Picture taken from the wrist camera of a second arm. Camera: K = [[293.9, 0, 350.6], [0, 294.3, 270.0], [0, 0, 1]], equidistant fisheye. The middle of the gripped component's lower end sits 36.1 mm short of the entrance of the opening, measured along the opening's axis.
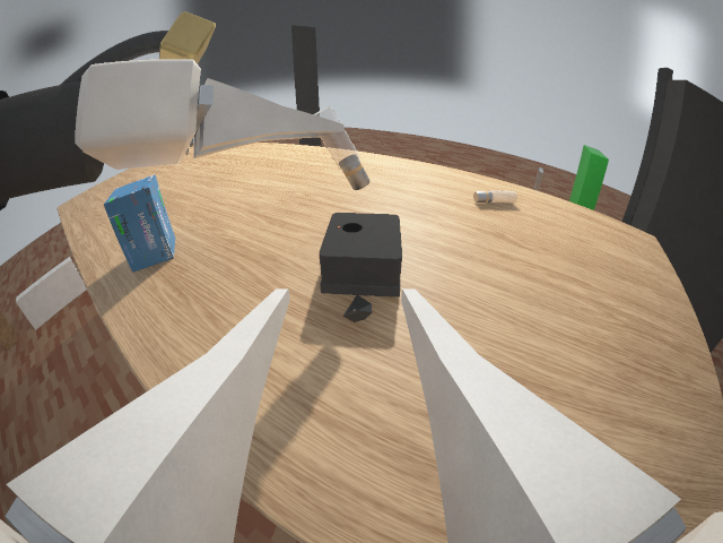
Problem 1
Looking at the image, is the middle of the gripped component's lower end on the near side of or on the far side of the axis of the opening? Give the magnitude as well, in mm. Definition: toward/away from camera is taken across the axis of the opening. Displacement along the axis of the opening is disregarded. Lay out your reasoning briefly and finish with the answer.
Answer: Tip at [361, 185], opening at [352, 227]
Gap along the axis ≈ 36.1 mm
Pushed straight in, it lands at [362, 226]
Its miss has a component of 1.0 px to the far side
Scale that way ≈ 0.59 px/mm
Offset = 1.0 / 0.59 = 1.7 mm
So: Far side, 1.7 mm

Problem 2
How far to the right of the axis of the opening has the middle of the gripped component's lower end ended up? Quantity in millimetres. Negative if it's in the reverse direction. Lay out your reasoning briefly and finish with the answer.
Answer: Tip at [361, 185], opening at [352, 227]
Gap along the axis ≈ 36.1 mm
Pushed straight in, it lands at [362, 226]
Its miss has a component of 9.8 px right
Scale that way ≈ 1.23 px/mm
Offset = 9.8 / 1.23 = 8.0 mm
So: 8.0

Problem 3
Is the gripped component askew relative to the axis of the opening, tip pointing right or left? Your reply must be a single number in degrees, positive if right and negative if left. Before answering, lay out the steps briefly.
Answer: Tip at [361, 185]
50 mm back along its center line: [329, 128]
If it were straight, that would be at [361, 120]
The difference has a component of 32.0 px left
At about 1.43 px/mm, that's 32.0 / 1.43 = 22.4 mm
Its tail end leans asin(22.4 / 50) = 27° that way, so its tip points right
So: 27
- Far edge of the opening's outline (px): [352, 222]
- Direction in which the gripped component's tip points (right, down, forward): [0.47, 0.69, 0.55]
